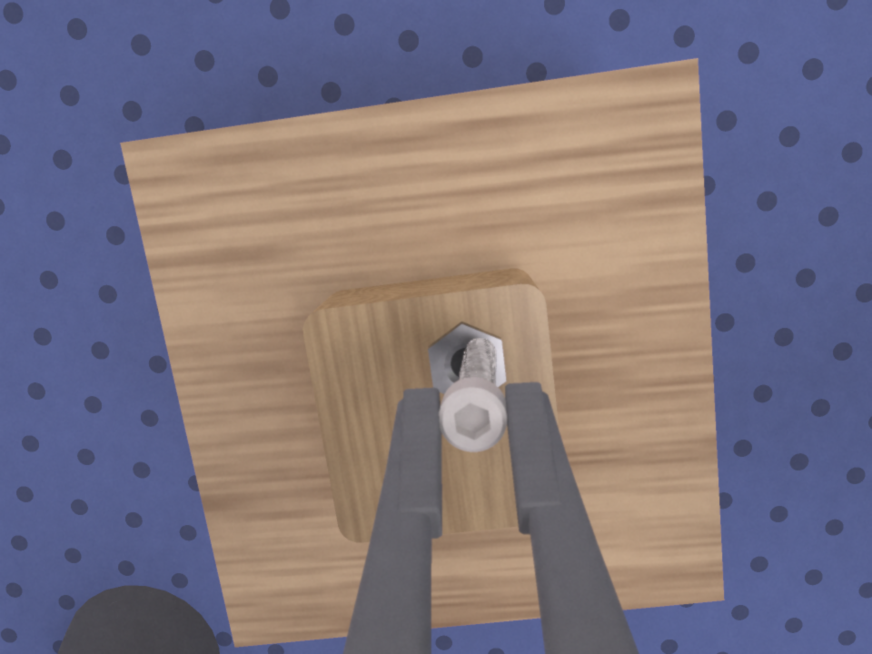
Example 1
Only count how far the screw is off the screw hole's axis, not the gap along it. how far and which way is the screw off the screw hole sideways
3.5 mm right
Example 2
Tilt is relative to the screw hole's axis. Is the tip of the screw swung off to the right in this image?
Yes.
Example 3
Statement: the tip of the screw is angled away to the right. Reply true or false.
true
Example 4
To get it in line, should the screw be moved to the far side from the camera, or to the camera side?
To the far side from the camera, 3.3 mm.
